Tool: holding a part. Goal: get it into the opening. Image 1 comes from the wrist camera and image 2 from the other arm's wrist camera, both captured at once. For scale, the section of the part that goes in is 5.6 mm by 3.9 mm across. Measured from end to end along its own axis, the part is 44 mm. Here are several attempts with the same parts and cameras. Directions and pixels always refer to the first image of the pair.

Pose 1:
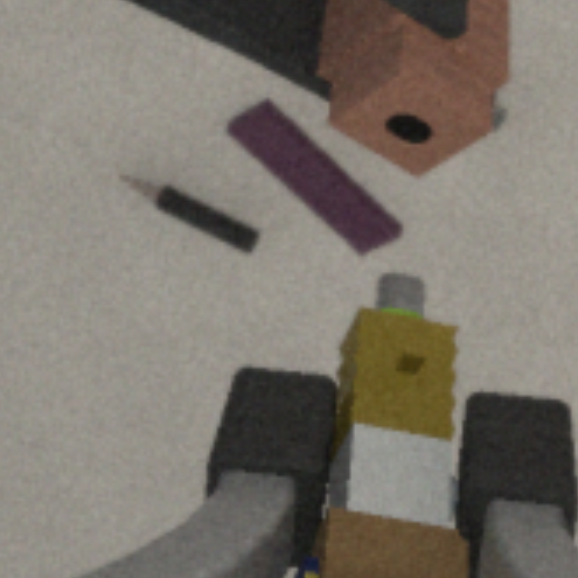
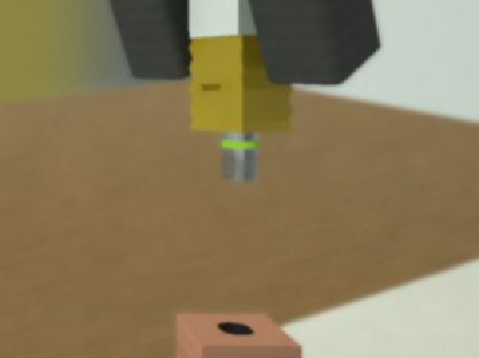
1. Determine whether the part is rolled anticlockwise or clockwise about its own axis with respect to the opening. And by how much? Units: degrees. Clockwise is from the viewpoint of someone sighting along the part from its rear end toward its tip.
26° anticlockwise
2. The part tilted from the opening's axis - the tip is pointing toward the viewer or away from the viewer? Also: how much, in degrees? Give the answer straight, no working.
1° away
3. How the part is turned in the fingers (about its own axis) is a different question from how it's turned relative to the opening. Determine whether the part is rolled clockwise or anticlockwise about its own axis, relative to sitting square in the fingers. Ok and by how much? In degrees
13° clockwise
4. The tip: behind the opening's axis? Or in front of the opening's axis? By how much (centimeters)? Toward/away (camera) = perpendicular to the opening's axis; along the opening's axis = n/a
0.13 cm behind
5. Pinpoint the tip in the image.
(401, 282)
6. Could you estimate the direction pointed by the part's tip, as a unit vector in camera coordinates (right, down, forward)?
[0.06, -0.73, 0.68]
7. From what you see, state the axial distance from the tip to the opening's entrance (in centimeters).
2.18

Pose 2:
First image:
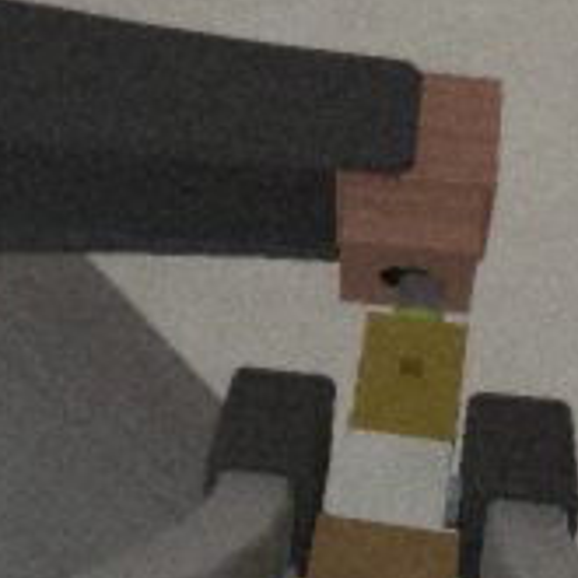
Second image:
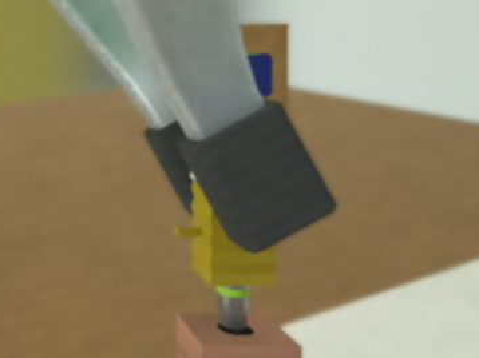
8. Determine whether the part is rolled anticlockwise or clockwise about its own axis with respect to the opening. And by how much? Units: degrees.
0°
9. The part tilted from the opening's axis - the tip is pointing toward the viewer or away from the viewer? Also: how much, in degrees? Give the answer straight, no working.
1° away
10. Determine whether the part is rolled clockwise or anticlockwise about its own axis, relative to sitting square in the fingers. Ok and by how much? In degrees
0°
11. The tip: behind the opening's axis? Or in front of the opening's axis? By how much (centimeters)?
0.01 cm behind
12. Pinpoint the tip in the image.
(423, 282)
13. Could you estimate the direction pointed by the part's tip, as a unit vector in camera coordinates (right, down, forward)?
[0.13, -0.75, 0.64]
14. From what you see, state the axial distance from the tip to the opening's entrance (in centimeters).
0.03

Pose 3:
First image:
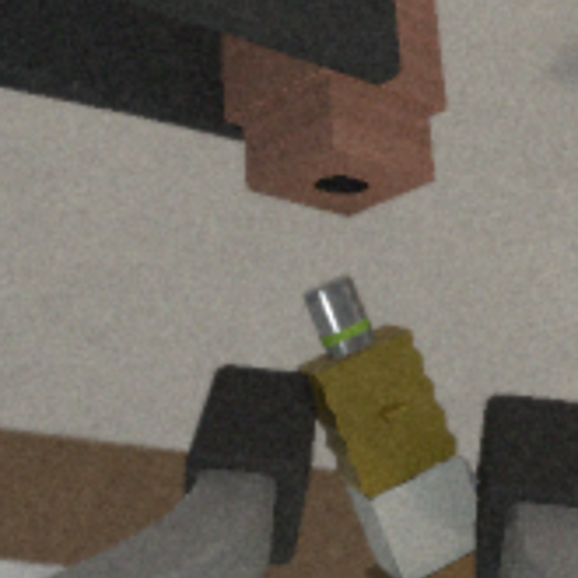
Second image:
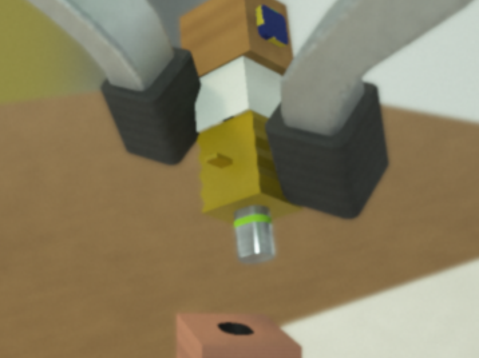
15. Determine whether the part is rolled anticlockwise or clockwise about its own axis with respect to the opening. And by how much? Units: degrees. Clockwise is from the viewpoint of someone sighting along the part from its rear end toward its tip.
33° anticlockwise
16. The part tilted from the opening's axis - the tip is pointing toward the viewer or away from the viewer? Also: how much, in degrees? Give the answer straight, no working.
25° toward
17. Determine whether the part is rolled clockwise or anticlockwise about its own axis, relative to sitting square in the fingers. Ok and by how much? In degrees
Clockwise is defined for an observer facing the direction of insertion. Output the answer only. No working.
20° clockwise
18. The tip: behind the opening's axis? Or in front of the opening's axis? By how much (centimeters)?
0.16 cm behind
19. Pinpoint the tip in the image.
(326, 284)
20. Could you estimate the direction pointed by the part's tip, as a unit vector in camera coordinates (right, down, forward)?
[-0.38, -0.93, 0.00]
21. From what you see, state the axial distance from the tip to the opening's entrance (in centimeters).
1.04
